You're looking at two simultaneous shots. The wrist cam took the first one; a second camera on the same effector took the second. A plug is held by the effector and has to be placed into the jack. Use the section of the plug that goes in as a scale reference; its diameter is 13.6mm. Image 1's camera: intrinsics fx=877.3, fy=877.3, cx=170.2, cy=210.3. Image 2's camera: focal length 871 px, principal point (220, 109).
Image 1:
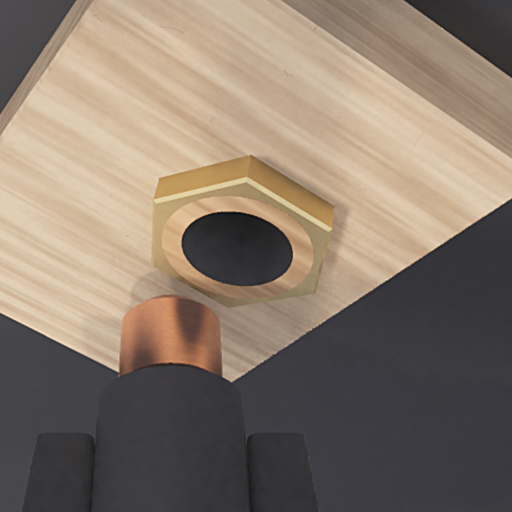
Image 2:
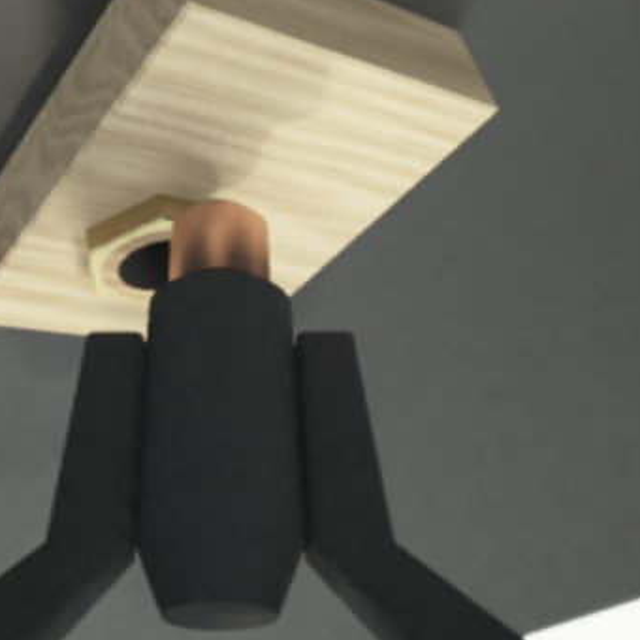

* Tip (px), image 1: (170, 314)
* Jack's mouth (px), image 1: (236, 250)
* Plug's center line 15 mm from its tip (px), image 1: (170, 412)
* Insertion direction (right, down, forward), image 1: [0.19, -0.72, 0.67]
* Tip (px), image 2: (220, 219)
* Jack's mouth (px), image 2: (164, 265)
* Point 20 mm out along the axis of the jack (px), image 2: (185, 391)
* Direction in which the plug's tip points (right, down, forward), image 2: [0.00, -0.74, 0.67]
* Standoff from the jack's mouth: 2.0 mm
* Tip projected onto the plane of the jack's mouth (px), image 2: (217, 207)
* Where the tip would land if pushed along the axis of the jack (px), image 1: (173, 303)
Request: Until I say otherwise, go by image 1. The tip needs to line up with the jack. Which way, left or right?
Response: Right
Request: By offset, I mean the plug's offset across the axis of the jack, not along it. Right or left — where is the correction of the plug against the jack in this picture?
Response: Right
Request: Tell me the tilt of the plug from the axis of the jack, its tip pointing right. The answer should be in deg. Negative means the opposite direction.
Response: -11
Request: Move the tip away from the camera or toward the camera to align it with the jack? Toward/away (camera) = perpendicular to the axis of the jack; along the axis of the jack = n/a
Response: Toward
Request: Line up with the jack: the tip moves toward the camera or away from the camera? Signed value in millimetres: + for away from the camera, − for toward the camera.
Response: -14.0
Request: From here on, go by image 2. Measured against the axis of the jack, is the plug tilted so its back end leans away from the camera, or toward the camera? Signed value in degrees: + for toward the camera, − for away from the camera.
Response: +2
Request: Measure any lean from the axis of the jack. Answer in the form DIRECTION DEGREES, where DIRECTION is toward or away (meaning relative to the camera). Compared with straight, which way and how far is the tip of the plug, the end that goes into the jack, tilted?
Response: away 2
